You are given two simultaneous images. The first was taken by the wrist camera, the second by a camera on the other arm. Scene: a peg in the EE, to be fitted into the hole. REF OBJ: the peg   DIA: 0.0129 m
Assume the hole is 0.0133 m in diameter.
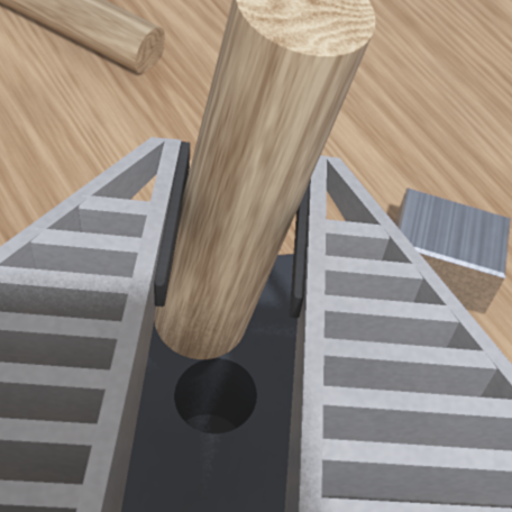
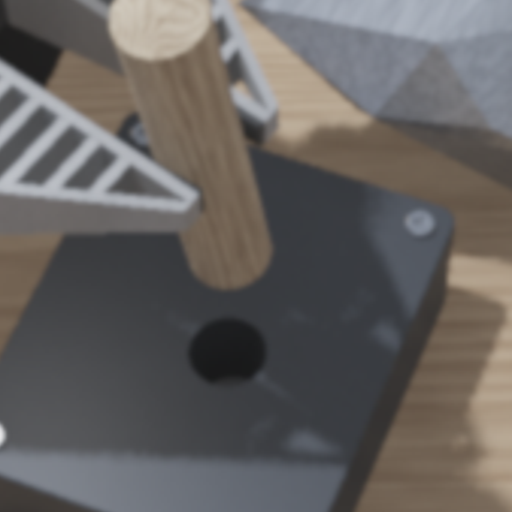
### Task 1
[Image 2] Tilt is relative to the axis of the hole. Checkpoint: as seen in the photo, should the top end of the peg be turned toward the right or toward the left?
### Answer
right

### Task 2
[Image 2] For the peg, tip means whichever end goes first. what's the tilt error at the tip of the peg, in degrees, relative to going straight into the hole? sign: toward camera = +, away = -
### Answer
-2°

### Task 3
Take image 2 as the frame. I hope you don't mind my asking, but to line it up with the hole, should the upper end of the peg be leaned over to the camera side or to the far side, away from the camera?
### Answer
Far side

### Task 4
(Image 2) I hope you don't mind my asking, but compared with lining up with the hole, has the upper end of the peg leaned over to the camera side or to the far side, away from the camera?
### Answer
Camera side

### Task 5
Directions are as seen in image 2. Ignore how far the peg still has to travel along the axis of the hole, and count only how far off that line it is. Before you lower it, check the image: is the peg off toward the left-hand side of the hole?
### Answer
No

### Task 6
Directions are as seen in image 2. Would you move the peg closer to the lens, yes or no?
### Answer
Yes

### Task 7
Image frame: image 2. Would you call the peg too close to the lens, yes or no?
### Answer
No
